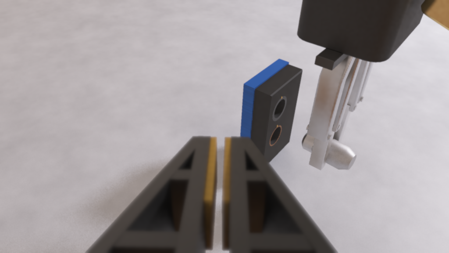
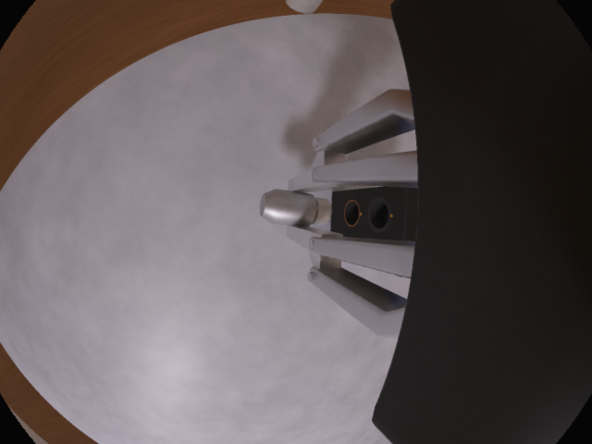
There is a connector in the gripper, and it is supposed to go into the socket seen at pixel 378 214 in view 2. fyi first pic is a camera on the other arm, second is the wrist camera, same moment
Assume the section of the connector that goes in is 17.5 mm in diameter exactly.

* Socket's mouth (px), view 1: (279, 108)
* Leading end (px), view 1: (305, 138)
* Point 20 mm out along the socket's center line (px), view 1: (299, 117)
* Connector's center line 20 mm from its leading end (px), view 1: (326, 148)
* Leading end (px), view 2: (327, 212)
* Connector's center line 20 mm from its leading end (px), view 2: (299, 209)
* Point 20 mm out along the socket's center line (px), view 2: (355, 213)
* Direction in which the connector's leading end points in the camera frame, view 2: [0.92, 0.08, 0.38]
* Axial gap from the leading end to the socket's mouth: 28.7 mm
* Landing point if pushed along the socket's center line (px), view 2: (361, 213)
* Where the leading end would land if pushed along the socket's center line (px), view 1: (277, 125)
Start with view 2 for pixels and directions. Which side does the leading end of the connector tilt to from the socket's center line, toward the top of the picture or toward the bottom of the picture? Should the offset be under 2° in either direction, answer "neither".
Down
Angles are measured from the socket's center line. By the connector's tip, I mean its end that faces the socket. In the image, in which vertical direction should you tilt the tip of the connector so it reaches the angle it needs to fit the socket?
Up
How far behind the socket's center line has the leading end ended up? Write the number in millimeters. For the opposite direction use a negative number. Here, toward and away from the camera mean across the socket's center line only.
18.6
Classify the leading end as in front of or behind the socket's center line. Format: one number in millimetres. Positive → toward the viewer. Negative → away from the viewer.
-18.6
